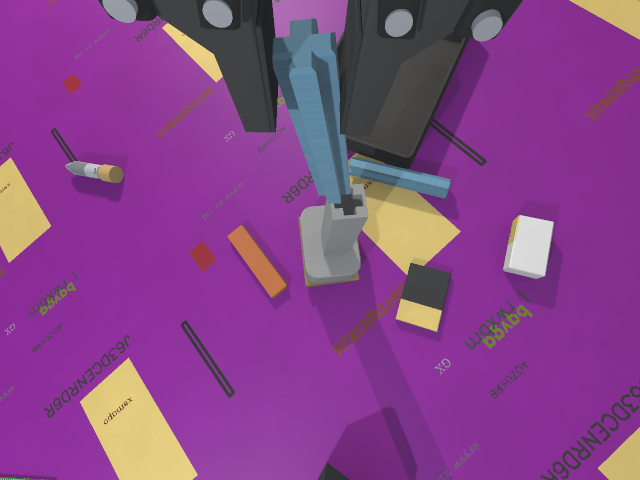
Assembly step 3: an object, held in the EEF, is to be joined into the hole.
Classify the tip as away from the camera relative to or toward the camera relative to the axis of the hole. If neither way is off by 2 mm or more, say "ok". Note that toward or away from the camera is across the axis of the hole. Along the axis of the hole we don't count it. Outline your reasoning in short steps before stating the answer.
Tip at (334, 189), hole at (348, 201)
Gap along the axis ≈ 17.2 mm
Pushed straight in, it lands at (331, 203)
Its miss has a component of 6.2 px toward the camera
Scale that way ≈ 1.74 px/mm
Offset = 6.2 / 1.74 = 3.6 mm
=> Toward
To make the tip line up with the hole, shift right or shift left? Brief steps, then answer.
Tip at (334, 189), hole at (348, 201)
Gap along the axis ≈ 17.2 mm
Pushed straight in, it lands at (331, 203)
Its miss has a component of 15.6 px left
Scale that way ≈ 1.88 px/mm
Offset = 15.6 / 1.88 = 8.3 mm
=> Right
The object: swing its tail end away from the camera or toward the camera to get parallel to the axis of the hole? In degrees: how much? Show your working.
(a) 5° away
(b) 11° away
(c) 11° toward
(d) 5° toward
Tip at (334, 189)
50 mm back along its center line: (321, 131)
If it were straight, that would be at (347, 125)
The difference has a component of 10.8 px toward the camera
At about 2.59 px/mm, that's 10.8 / 2.59 = 4.2 mm
Its tail end leans asin(4.2 / 50) = 5° that way, so its tip points away from the camera
=> a
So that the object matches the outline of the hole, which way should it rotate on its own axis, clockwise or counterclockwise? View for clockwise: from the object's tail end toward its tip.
Counterclockwise
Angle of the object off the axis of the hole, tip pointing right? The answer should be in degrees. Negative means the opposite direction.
+9
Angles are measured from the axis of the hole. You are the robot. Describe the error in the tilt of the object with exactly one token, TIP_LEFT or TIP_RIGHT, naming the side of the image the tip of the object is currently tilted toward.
TIP_RIGHT
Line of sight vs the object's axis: 23°
